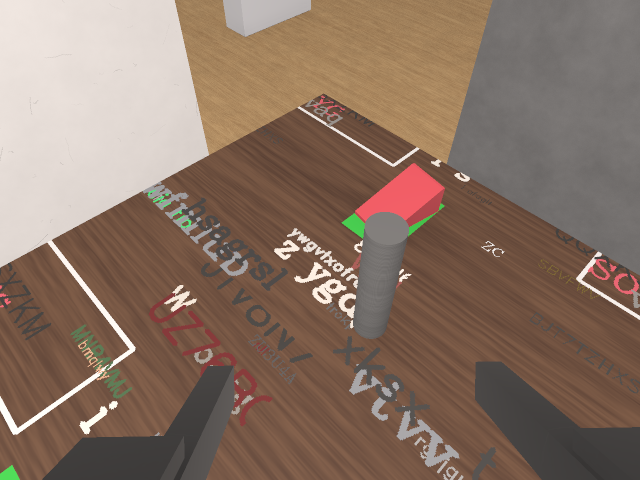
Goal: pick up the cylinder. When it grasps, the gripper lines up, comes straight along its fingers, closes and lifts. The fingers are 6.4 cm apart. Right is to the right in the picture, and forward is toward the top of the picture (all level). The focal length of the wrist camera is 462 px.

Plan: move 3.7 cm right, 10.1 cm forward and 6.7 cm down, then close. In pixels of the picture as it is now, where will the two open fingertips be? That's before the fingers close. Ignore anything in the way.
(347, 248) and (469, 246)

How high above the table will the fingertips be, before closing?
8.0 cm

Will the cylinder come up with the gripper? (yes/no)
yes

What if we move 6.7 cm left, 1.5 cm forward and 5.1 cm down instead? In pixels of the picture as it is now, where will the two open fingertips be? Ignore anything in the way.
(78, 398) and (250, 396)

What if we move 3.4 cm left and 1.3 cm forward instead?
(122, 336) and (346, 333)

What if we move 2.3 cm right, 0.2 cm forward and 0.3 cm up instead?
(322, 370) and (561, 367)

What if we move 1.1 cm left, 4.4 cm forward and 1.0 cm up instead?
(210, 234) and (415, 232)

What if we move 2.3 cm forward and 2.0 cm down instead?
(251, 341) and (443, 338)

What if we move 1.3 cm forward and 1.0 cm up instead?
(235, 319) and (472, 316)
